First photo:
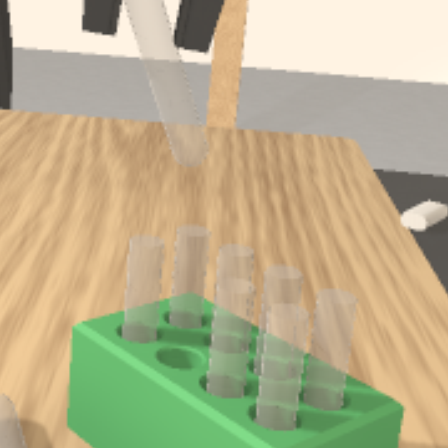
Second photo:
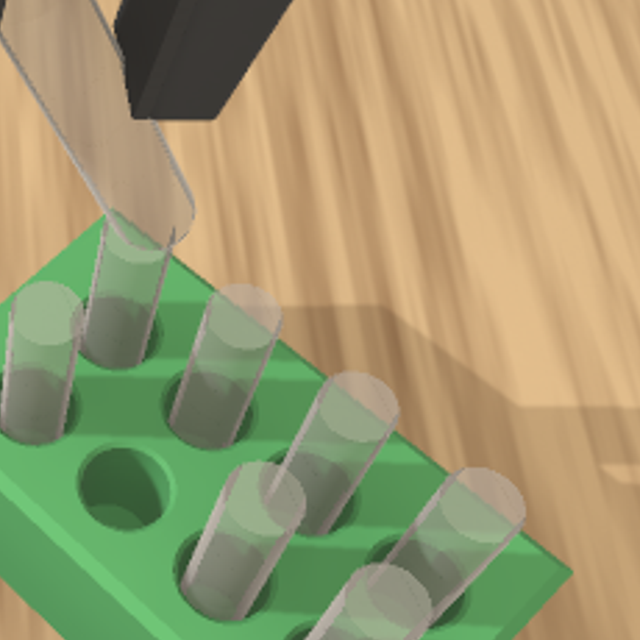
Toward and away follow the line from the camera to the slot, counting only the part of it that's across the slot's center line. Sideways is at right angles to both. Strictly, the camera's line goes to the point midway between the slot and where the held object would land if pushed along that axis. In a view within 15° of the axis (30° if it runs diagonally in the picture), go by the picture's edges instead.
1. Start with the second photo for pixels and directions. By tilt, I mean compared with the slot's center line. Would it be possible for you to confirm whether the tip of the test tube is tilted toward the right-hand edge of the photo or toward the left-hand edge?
It is tilted toward the right-hand edge.
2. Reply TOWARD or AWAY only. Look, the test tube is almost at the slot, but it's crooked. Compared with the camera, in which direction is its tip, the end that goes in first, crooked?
AWAY
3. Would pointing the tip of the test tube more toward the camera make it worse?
No
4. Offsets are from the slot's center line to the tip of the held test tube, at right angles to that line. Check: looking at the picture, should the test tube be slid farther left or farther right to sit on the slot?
Farther right
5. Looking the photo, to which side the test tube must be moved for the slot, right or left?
Right
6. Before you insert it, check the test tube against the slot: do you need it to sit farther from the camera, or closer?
Closer
